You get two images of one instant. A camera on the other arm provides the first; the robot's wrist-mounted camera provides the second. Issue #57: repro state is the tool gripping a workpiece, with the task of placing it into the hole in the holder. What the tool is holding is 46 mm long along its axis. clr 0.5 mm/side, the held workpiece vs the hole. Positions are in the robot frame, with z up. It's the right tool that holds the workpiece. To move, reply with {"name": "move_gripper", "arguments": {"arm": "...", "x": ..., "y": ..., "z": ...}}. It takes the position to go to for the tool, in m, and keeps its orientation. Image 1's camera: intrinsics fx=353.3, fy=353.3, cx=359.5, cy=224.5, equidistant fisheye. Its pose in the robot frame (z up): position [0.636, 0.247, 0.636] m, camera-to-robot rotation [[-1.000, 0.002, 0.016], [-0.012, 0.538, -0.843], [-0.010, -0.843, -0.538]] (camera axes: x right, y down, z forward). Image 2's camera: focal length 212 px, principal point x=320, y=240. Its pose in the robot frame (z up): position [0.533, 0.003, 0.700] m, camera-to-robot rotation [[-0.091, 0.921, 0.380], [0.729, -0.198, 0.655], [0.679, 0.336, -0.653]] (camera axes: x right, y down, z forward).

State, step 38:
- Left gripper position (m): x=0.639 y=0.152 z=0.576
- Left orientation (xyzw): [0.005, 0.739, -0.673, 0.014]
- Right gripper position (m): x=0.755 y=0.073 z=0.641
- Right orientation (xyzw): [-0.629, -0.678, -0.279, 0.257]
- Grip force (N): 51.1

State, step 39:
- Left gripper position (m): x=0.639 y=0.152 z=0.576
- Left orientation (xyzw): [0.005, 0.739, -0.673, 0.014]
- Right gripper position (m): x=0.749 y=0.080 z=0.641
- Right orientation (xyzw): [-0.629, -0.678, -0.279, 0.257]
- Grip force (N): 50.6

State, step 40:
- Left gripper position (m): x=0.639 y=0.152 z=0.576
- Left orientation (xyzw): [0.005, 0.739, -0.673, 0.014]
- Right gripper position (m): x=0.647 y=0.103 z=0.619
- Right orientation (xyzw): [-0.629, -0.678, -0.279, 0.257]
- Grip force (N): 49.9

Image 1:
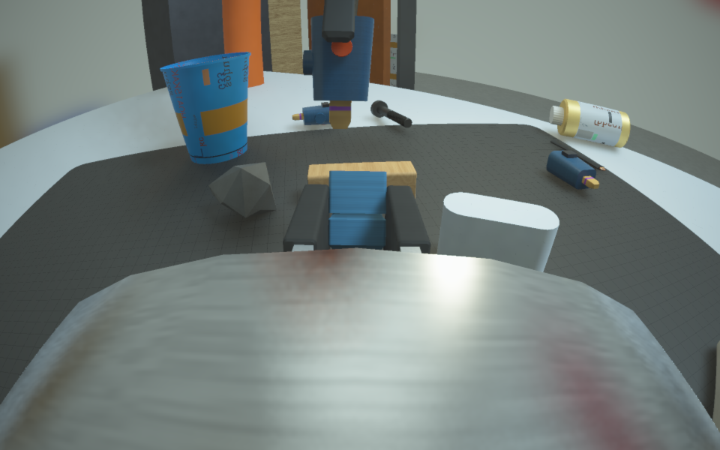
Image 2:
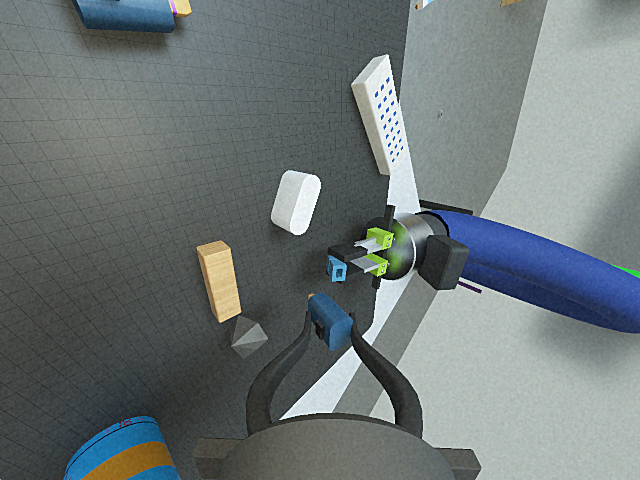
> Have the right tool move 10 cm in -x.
{"name": "move_gripper", "arguments": {"arm": "right", "x": 0.547, "y": 0.103, "z": 0.619}}
